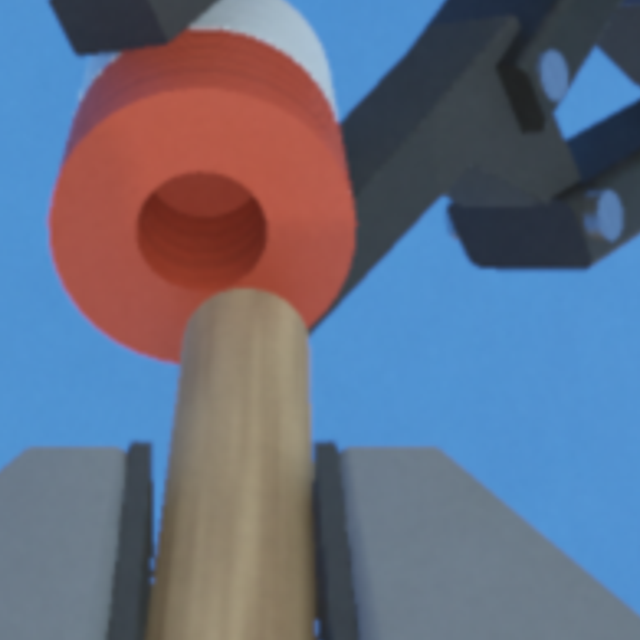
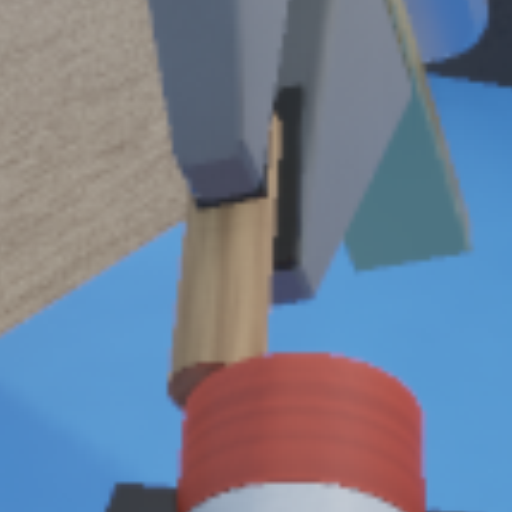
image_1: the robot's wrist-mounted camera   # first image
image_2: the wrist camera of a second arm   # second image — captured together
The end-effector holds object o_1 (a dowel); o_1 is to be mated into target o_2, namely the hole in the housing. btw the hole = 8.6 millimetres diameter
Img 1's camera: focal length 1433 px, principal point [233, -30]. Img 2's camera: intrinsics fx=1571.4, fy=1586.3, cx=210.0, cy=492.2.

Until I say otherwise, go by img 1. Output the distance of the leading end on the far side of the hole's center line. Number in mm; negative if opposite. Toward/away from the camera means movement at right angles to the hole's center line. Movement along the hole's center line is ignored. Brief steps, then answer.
Img 1: leading end at [245, 345], hole at [201, 231]
Img 2: leading end at [215, 392], hole at [302, 423]
Let g be the gap along the axis, d the offset away from img 1's camera, and s the offset to the right in img 1
s ≈ 2.9 mm
In img 1 it looks 7.0 mm out along the axis: 0.46 g + 0.89 d - 0.03 s = 7.0
In img 2 it looks 2.3 mm out along the axis: 0.83 g - 0.17 d + 0.53 s = 2.3
Solving: g = 2.3 mm, d = 6.8 mm
Final answer: 6.8
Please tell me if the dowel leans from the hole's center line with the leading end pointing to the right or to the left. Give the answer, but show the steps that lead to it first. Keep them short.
Leading end at [245, 345]
20 mm back along its center line: [235, 557]
If it were straight, that would be at [249, 556]
The difference has a component of 13.9 px to the left
At about 19.59 px/mm, that's 13.9 / 19.59 = 0.7 mm
Its tail end leans asin(0.7 / 20) = 2° that way, so its leading end points to the right
Final answer: Right
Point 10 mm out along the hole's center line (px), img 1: [198, 312]
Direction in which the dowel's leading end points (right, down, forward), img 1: [0.04, -0.29, 0.96]
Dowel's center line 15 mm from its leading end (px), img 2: [226, 255]
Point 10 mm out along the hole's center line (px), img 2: [306, 326]
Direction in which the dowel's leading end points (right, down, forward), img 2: [-0.07, 0.83, -0.55]
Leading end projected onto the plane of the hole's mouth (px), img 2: [213, 416]
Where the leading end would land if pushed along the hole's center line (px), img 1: [245, 325]
